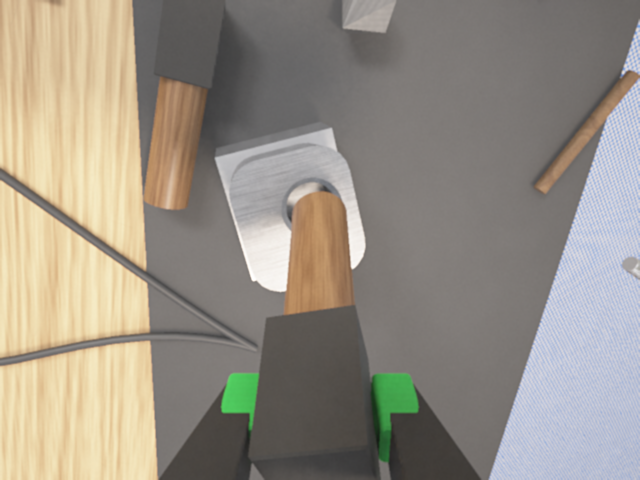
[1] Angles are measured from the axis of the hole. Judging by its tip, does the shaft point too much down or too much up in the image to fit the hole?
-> up
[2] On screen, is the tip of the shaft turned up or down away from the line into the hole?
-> up
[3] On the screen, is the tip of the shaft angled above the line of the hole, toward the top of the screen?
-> Yes
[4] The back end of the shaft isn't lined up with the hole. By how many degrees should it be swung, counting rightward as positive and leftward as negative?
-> +9°
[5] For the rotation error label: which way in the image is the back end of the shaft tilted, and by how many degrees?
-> Left, 9°
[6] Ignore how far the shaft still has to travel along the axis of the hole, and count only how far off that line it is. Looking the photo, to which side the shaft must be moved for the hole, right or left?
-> Left
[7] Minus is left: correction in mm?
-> -0.8 mm
